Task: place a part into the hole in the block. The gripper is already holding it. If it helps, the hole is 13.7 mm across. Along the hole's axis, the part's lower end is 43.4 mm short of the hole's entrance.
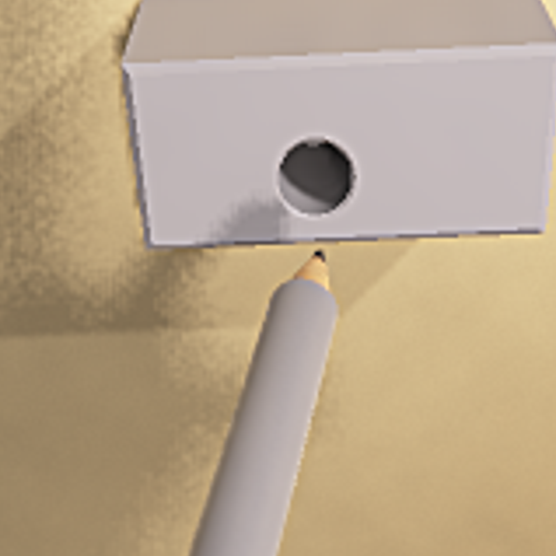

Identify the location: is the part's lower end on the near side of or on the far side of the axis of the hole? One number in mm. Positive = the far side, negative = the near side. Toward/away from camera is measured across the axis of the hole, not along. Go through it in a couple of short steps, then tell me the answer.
Leading end at (320, 252), hole at (315, 179)
Gap along the axis ≈ 43.4 mm
Pushed straight in, it lands at (316, 148)
Its miss has a component of 30.7 px to the near side
Scale that way ≈ 5.55 px/mm
Offset = 30.7 / 5.55 = 5.5 mm
=> -5.5
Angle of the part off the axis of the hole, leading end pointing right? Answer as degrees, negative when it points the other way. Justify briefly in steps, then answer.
Leading end at (320, 252)
50 mm back along its center line: (260, 459)
If it were straight, that would be at (326, 425)
The difference has a component of 68.0 px left
At about 7.91 px/mm, that's 68.0 / 7.91 = 8.6 mm
Its rear end leans asin(8.6 / 50) = 10° that way, so its leading end points right
=> 10
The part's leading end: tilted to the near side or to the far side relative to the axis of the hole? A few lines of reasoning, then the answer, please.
Leading end at (320, 252)
50 mm back along its center line: (260, 459)
If it were straight, that would be at (326, 425)
The difference has a component of 35.2 px to the far side
At about 6.78 px/mm, that's 35.2 / 6.78 = 5.2 mm
Its rear end leans asin(5.2 / 50) = 6° that way, so its leading end points to the near side
=> near side
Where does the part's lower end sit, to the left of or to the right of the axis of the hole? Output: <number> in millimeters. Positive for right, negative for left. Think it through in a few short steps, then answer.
Leading end at (320, 252), hole at (315, 179)
Gap along the axis ≈ 43.4 mm
Pushed straight in, it lands at (316, 148)
Its miss has a component of 2.3 px right
Scale that way ≈ 5.48 px/mm
Offset = 2.3 / 5.48 = 0.4 mm
=> 0.4
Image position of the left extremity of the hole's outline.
(278, 181)
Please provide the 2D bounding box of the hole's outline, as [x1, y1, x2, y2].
[278, 141, 352, 216]
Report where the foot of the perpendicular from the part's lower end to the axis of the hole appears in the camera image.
(318, 286)
